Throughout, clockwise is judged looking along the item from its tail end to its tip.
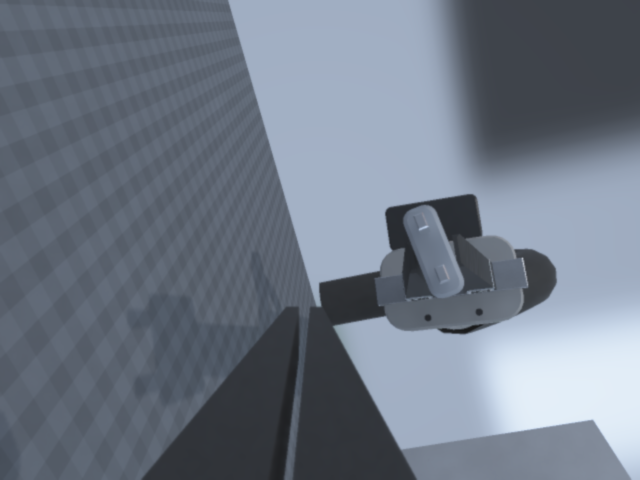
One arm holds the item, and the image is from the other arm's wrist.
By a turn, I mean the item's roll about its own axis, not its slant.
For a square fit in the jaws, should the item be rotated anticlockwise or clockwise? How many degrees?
Anticlockwise, 12.7°
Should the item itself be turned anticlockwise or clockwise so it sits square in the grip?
Anticlockwise
